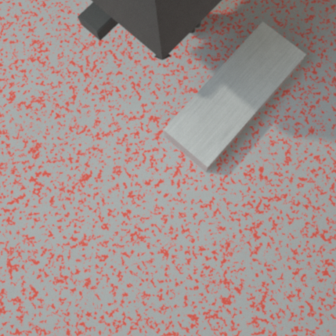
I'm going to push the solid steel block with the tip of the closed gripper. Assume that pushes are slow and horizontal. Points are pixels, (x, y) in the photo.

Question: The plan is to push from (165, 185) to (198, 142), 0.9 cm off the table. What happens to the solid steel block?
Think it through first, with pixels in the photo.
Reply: In the photo, it goes mostly up.
The center of mass is at (234, 96).
The push's line passes through the center of mass.
Pushing up, through the center of mass, slides it with almost no turn.
Answer: It slides along with almost no turn.
